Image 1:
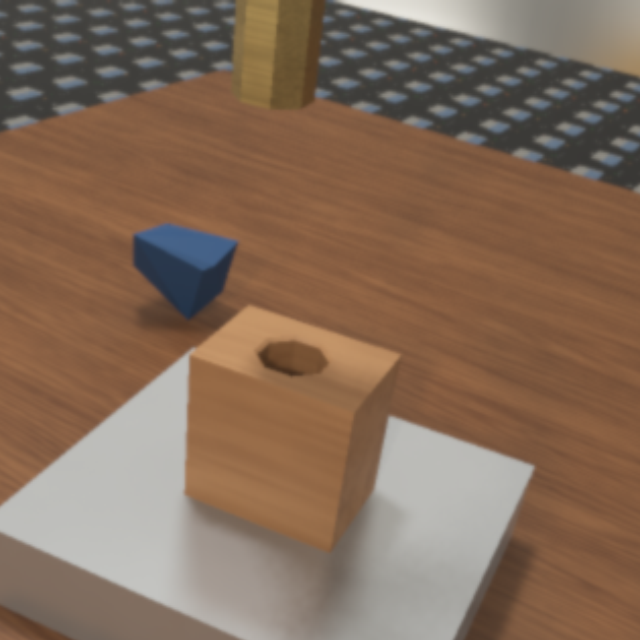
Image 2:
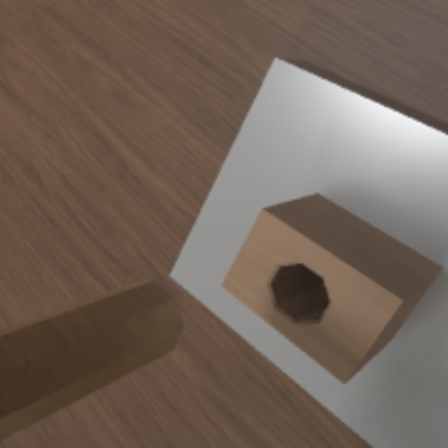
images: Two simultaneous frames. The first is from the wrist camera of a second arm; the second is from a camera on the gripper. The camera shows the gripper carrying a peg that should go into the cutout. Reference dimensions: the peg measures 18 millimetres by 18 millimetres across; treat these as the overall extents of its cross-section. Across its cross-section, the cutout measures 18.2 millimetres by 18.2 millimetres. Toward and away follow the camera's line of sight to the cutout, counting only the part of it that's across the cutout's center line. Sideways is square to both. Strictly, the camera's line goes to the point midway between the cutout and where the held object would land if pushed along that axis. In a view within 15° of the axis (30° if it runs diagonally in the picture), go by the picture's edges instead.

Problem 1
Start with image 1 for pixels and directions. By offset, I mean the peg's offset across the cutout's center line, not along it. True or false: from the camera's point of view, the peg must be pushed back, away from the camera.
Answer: False
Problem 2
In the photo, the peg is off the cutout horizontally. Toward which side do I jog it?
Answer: The right side
